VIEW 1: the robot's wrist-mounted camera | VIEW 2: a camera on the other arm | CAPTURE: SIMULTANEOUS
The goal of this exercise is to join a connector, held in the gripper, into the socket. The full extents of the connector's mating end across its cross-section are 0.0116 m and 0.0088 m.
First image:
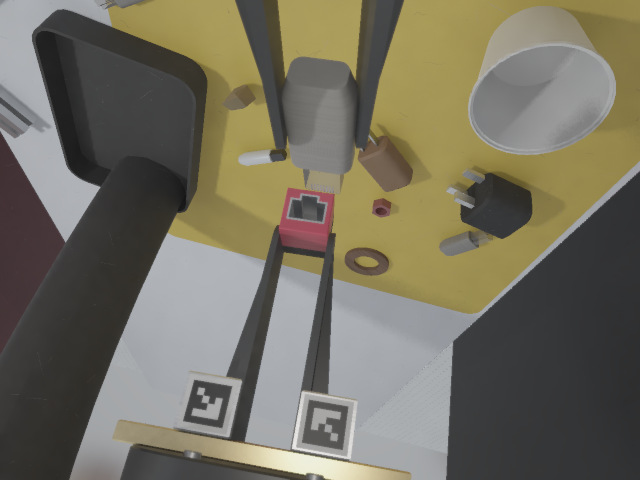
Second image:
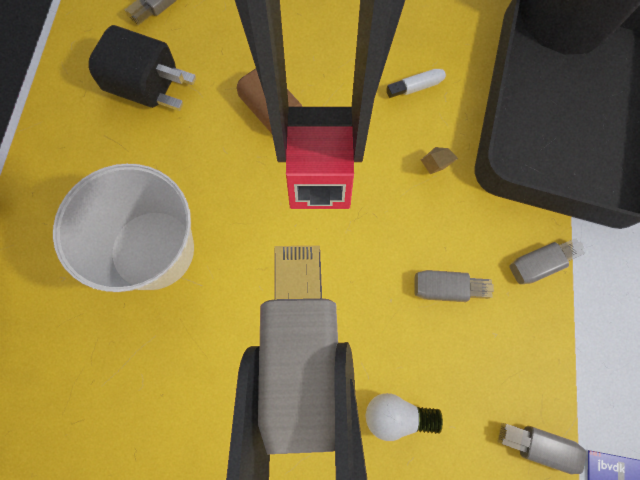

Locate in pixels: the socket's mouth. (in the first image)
[307, 210]

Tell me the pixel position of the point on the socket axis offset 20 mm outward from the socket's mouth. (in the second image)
[320, 259]

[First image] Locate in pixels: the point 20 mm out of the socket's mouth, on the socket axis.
[305, 182]

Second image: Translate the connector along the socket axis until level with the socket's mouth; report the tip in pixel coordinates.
[298, 198]

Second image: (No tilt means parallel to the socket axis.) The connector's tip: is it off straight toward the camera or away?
Toward, by 1.6°.

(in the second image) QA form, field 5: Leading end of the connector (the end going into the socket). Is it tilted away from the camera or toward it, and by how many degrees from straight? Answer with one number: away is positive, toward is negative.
-1.6°

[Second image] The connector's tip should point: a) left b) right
b

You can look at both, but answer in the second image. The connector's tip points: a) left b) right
a

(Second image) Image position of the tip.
[297, 250]

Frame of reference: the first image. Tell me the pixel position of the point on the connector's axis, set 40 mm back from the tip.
[319, 97]

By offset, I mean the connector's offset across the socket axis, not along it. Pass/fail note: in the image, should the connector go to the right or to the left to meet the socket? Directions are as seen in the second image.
To the right

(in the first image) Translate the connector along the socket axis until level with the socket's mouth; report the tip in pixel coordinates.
[324, 206]

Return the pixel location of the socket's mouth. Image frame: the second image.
[320, 193]

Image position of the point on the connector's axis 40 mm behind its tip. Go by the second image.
[300, 413]

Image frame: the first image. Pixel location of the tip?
[324, 183]

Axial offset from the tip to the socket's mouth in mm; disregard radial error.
16.1 mm

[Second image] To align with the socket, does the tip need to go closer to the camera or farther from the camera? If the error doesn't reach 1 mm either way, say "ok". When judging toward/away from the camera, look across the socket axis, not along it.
Closer

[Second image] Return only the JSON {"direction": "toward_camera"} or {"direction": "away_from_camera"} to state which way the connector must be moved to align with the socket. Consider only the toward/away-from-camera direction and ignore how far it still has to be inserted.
{"direction": "toward_camera"}

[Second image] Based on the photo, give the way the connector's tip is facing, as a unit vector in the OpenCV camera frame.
[-0.04, -0.90, 0.43]

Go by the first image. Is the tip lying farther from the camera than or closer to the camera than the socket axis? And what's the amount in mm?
Farther, 1.5 mm

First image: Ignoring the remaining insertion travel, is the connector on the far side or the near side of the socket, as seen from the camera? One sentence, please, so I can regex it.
It is on the far side.
